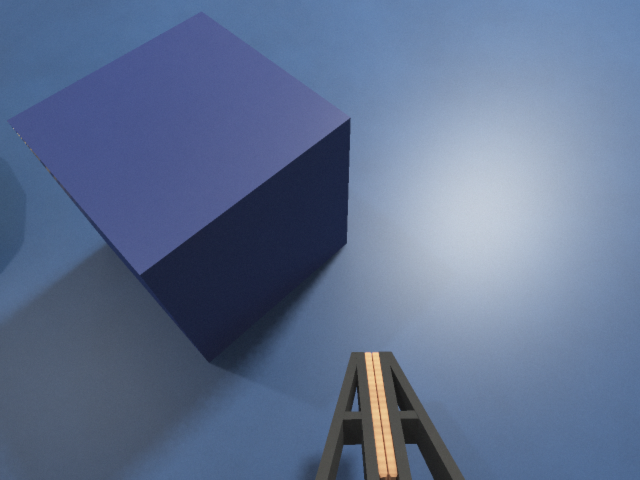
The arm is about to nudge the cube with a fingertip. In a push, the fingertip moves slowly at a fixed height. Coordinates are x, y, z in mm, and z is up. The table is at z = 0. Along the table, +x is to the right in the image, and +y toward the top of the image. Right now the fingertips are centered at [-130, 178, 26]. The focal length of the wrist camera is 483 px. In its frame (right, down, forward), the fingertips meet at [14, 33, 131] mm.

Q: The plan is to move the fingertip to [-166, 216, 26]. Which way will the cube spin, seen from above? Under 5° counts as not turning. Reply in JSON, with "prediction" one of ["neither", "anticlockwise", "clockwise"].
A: {"prediction": "neither"}

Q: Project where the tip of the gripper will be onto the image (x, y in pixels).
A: [250, 242]

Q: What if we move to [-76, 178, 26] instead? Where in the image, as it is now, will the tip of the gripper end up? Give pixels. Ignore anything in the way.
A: [574, 360]

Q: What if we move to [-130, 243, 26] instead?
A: [360, 174]

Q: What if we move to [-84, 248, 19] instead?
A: [488, 170]

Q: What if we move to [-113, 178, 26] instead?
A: [435, 361]

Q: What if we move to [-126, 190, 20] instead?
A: [382, 328]

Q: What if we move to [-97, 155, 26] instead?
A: [512, 453]
